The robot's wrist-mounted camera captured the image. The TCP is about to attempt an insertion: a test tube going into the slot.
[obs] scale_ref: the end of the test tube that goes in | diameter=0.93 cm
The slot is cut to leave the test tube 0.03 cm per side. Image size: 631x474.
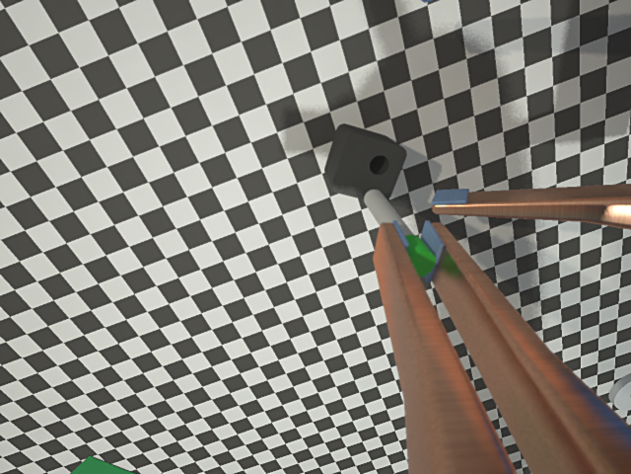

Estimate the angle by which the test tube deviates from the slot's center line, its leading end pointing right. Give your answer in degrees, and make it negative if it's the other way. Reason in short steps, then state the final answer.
Leading end at x=372, y=197
50 mm back along its center line: x=412, y=253
If it were straight, that would be at x=407, y=245
The difference has a component of 6.5 px right
At about 2.65 px/mm, that's 6.5 / 2.65 = 2.5 mm
Its rear end leans asin(2.5 / 50) = 3° that way, so its leading end points left
=> -3
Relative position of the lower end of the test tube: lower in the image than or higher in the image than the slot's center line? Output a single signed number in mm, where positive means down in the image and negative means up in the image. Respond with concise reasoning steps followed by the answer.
Leading end at x=372, y=197, slot at x=379, y=165
Gap along the axis ≈ 8.7 mm
Pushed straight in, it lands at x=368, y=191
Its miss has a component of 26.1 px down in the image
Scale that way ≈ 1.95 px/mm
Offset = 26.1 / 1.95 = 13.4 mm
=> 13.4
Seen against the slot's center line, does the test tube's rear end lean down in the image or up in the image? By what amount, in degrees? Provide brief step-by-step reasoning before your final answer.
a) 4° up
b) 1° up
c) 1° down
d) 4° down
Leading end at x=372, y=197
50 mm back along its center line: x=412, y=253
If it were straight, that would be at x=407, y=245
The difference has a component of 8.8 px down in the image
At about 2.43 px/mm, that's 8.8 / 2.43 = 3.6 mm
Its rear end leans asin(3.6 / 50) = 4° that way, so its leading end points up in the image
=> d
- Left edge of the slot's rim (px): x=369, y=165
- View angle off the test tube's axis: 30°
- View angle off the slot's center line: 22°
